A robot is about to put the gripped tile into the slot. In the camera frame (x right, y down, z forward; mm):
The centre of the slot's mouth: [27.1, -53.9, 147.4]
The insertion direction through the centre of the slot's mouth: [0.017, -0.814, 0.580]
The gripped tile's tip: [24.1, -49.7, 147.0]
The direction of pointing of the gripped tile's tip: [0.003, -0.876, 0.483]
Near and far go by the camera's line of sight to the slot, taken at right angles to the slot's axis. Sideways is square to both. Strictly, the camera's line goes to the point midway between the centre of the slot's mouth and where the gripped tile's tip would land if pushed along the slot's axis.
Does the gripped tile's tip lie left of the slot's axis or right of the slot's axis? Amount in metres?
Left, 0.0034 m

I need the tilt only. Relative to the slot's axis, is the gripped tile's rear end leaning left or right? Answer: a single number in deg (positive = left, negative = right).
+1

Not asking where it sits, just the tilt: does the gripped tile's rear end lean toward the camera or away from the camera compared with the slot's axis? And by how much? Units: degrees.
Away, 7°

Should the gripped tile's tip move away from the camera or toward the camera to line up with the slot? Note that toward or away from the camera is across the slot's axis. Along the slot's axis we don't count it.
Toward
